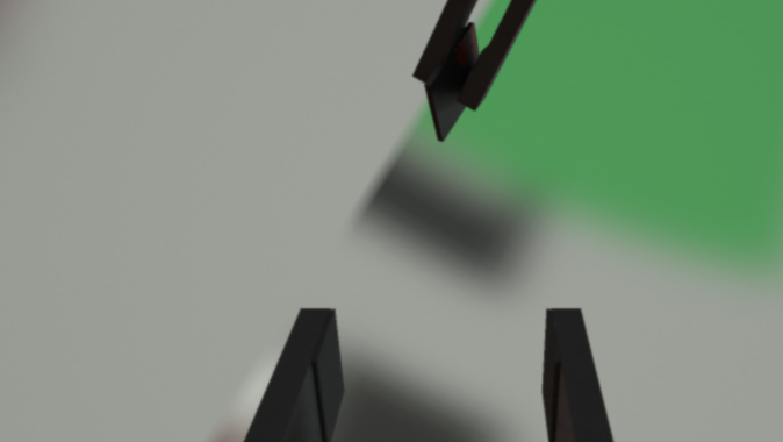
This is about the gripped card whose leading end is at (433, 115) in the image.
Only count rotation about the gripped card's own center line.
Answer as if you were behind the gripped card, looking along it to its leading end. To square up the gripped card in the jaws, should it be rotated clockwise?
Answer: No

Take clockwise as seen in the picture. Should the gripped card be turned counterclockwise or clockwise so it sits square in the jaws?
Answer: Clockwise
